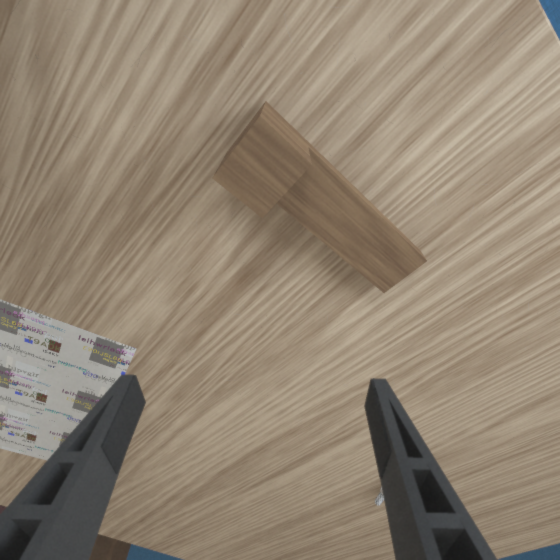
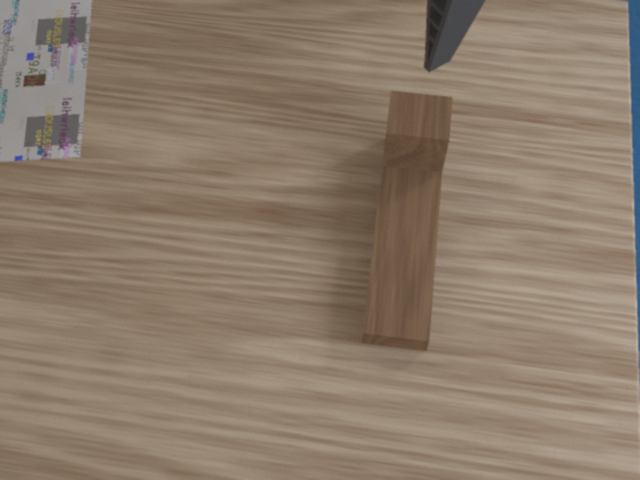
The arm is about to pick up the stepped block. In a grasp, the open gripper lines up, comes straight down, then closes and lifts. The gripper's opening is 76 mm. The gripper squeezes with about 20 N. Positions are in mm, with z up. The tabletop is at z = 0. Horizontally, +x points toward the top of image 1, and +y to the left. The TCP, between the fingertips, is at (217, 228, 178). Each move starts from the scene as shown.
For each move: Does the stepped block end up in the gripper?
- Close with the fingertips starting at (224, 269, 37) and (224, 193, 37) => No.
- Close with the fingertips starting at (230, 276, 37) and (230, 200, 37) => No.
